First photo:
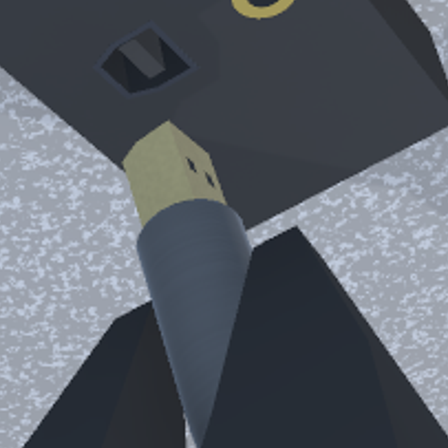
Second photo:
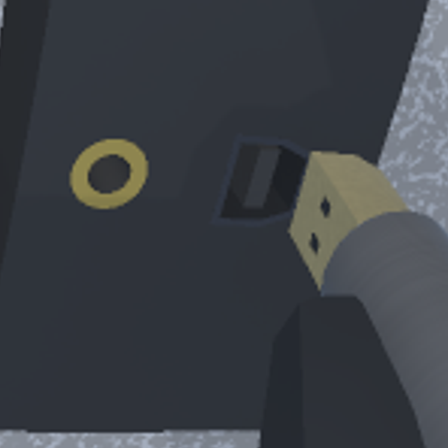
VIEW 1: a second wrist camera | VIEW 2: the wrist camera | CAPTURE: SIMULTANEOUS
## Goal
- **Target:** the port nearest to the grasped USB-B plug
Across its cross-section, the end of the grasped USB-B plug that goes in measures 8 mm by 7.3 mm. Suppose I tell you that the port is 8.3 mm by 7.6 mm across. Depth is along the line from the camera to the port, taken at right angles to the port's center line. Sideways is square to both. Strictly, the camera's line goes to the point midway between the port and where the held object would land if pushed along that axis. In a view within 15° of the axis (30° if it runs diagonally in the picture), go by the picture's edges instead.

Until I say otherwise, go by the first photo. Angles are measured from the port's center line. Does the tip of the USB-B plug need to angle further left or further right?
Further right
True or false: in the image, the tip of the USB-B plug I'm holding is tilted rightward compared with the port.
False
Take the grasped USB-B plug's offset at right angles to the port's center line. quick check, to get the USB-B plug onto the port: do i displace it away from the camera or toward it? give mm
toward the camera, 5.1 mm
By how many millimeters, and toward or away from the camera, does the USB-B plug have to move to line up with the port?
5.1 mm toward the camera.
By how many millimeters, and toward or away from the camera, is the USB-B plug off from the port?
5.1 mm away from the camera.
